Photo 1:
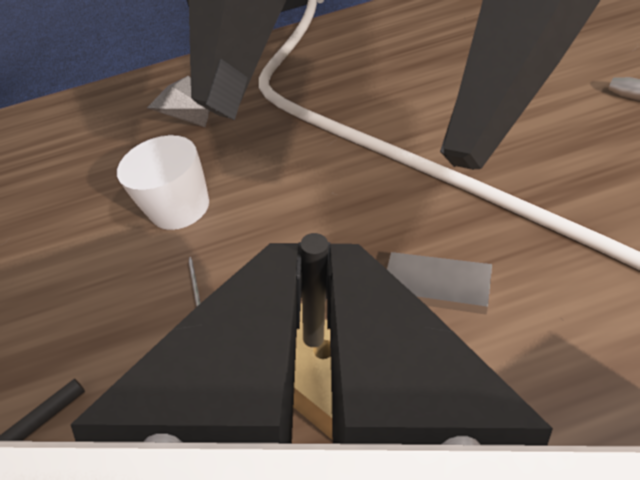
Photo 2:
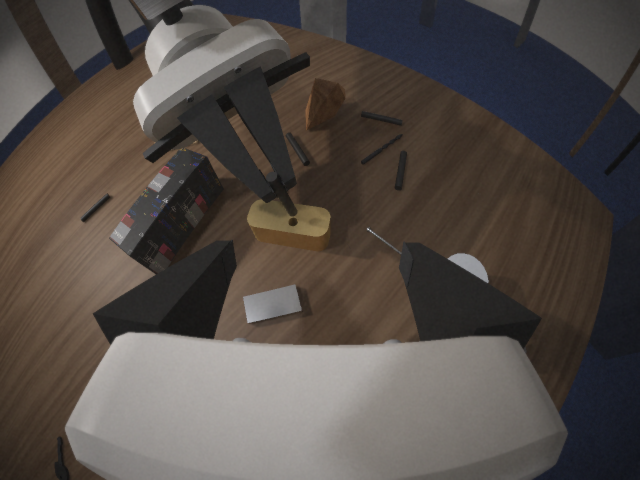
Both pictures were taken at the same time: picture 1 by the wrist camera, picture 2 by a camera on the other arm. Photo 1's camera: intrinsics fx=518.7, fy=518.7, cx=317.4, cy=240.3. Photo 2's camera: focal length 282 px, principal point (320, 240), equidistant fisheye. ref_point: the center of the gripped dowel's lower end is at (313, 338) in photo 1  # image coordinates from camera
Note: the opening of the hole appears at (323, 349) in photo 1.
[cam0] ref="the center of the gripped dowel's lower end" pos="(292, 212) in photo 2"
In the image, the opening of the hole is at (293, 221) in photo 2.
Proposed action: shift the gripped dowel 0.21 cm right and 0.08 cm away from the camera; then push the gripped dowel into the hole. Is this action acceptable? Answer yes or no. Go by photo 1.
No. Swing the gripped dowel's upper end 9.2 degrees left and 2.8 degrees away from the camera, pivoting on its tip. Then make that move, and slide it straight in.
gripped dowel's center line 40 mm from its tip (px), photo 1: (314, 256)
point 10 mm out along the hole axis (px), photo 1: (319, 333)
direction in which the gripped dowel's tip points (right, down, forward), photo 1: [-0.01, 0.65, 0.76]
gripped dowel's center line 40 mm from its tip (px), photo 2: (274, 181)
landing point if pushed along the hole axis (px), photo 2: (294, 219)
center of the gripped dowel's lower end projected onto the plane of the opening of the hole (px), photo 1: (318, 353)
